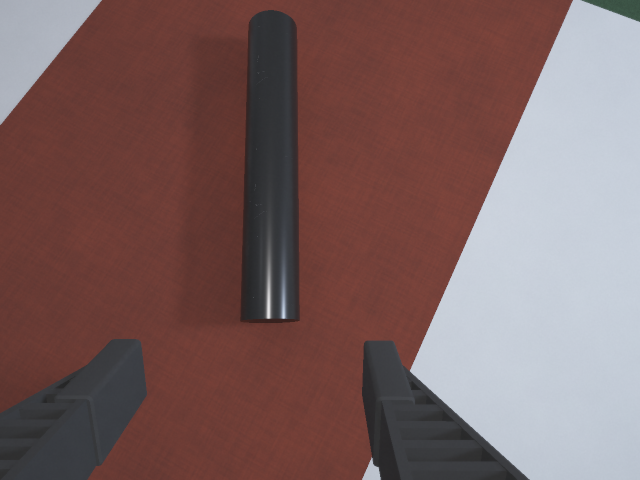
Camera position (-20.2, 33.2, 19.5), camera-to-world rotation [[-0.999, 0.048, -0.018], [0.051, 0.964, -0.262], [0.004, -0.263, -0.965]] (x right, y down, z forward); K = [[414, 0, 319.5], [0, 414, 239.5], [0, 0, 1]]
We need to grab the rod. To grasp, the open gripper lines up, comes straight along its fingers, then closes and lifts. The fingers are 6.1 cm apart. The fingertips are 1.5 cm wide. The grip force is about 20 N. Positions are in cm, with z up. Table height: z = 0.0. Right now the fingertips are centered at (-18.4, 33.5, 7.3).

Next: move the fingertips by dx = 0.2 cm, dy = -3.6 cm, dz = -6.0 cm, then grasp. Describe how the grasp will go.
It's held firmly, and lifts cleanly.

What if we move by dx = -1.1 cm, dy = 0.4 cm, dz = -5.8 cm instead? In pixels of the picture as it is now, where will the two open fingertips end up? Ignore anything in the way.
(227, 372) and (375, 373)

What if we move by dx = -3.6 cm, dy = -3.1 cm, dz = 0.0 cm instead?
(271, 255) and (474, 256)

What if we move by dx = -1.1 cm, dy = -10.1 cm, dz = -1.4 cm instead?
(206, 85) and (368, 86)

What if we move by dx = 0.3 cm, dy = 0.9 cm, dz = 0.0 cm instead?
(133, 403) and (356, 404)
